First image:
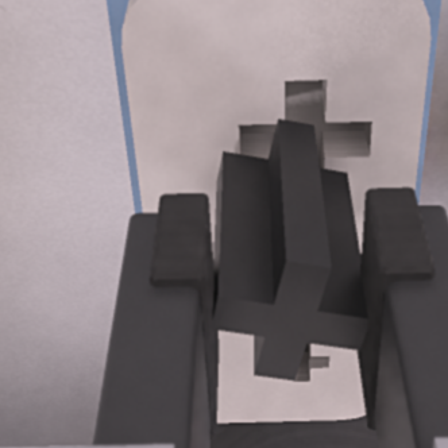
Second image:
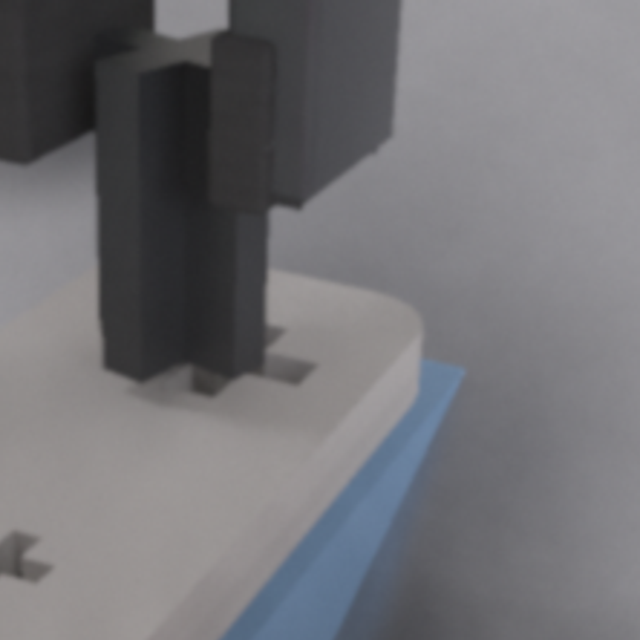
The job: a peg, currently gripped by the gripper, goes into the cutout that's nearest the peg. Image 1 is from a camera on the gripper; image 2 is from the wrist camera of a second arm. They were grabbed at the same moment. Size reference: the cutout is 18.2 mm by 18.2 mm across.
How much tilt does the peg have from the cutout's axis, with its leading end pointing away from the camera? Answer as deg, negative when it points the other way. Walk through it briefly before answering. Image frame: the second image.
If it were straight, the peg would be seen about 64° from end-on
It's seen about 64° from end-on
Its rear end leans 64 - 64 = 0°
Final answer: 0
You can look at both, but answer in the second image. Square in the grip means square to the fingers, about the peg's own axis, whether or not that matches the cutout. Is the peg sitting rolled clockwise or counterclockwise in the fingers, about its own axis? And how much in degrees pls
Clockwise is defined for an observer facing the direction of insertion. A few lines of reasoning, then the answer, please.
Across its leading end, its midline runs from (115, 322) to (249, 372)
Square in the fingers, that would run from (104, 328) to (259, 365)
So it's rolled about 13° clockwise
Final answer: clockwise, 13°
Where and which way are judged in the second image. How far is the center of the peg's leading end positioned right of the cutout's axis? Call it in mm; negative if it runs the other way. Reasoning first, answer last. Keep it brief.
Leading end at (181, 346), cutout at (228, 356)
Gap along the axis ≈ 2.2 mm
Pushed straight in, it lands at (181, 365)
Its miss has a component of 47.8 px left
Scale that way ≈ 9.82 px/mm
Offset = 47.8 / 9.82 = 4.9 mm
Final answer: -4.9
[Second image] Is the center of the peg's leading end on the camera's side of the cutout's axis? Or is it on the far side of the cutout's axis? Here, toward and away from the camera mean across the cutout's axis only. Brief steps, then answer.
The second image: leading end at (181, 346), cutout at (228, 356)
The first image: leading end at (281, 176), cutout at (305, 141)
Let g be the gap along the axis, d the offset away from the second image's camera, and s the offset to the right in the second image
s ≈ -4.9 mm
In the second image it looks 0.9 mm out along the axis: 0.89 g + 0.45 d + 0.01 s = 0.9
In the first image it looks 4.5 mm out along the axis: 0.51 g - 0.81 d - 0.31 s = 4.5
Solving: g = 2.2 mm, d = -2.3 mm
Final answer: camera's side
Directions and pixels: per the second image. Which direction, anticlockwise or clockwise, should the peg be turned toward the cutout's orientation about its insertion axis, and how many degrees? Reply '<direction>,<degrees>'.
anticlockwise,13
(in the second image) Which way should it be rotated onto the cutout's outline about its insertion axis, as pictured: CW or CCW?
CCW
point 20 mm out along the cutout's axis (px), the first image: (313, 225)
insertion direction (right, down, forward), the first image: [-0.01, -0.65, 0.76]
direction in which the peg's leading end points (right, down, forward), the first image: [-0.01, -0.65, 0.76]
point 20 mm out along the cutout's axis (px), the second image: (232, 175)
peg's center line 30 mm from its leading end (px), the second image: (182, 58)
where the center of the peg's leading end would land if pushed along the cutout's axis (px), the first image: (281, 168)
